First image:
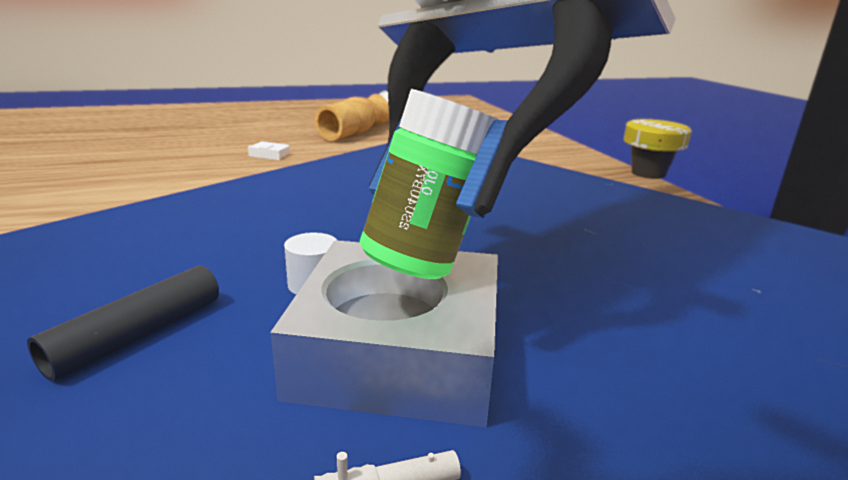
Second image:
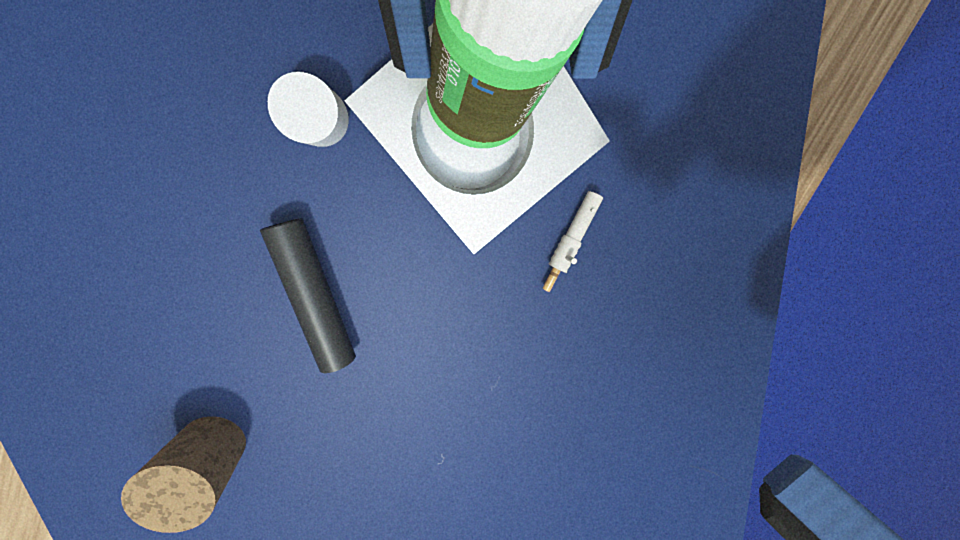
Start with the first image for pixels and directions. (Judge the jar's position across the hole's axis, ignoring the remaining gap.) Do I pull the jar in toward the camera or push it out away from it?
Pull it in toward the camera, 5 mm.
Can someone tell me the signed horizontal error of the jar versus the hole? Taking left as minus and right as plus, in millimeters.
+6 mm
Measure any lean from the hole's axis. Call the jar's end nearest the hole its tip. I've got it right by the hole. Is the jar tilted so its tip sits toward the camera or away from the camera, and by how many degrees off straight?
Tip toward the camera, 11°
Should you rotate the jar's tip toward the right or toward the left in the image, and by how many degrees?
Toward the right, 17°
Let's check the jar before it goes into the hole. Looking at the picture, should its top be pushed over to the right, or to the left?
Left
